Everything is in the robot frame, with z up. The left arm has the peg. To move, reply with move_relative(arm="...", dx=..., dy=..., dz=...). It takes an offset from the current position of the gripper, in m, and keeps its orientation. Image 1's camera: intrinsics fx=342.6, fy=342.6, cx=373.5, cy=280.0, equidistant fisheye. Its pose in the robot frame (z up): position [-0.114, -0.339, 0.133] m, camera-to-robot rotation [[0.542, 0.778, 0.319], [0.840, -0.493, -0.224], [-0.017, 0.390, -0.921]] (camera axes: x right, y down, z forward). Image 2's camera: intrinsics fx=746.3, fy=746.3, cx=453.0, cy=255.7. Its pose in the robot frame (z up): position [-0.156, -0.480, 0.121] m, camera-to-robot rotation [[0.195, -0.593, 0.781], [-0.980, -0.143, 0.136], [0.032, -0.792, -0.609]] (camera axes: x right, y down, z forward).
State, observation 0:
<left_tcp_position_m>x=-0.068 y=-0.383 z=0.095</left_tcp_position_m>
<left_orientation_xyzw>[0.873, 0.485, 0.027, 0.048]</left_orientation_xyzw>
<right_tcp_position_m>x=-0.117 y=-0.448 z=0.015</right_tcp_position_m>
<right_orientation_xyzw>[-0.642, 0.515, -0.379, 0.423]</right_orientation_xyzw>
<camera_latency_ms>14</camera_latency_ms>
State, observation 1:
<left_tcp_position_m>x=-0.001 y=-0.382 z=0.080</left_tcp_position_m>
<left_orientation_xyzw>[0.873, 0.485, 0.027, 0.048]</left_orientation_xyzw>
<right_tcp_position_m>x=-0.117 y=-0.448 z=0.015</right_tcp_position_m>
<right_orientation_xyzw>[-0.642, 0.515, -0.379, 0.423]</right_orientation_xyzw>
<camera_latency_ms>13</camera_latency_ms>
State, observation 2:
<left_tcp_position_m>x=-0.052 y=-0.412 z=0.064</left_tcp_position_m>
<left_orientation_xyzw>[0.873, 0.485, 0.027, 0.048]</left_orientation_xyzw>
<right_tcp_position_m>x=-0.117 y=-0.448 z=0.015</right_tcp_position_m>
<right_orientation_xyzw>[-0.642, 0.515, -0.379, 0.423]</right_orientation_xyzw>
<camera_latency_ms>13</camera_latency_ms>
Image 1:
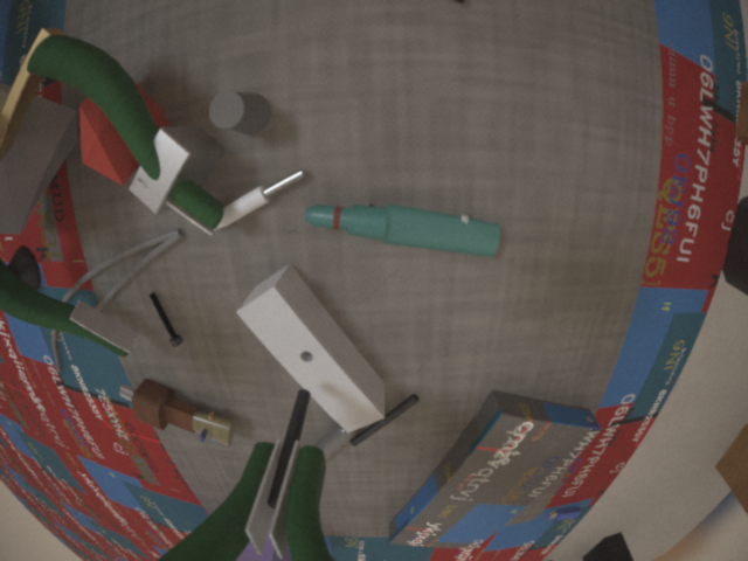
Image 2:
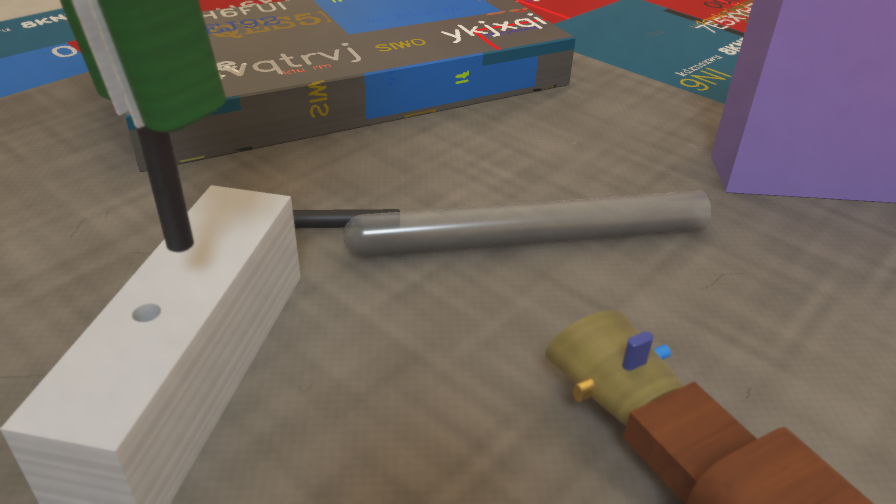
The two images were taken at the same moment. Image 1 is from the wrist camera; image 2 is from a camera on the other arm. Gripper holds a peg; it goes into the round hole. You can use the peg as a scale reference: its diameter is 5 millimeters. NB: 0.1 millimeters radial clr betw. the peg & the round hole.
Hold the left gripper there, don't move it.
move_relative(arm="left", dx=0.000, dy=0.000, dz=0.000)

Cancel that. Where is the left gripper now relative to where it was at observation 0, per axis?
x=0.016 y=-0.029 z=-0.031

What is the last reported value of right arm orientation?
[-0.642, 0.515, -0.379, 0.423]
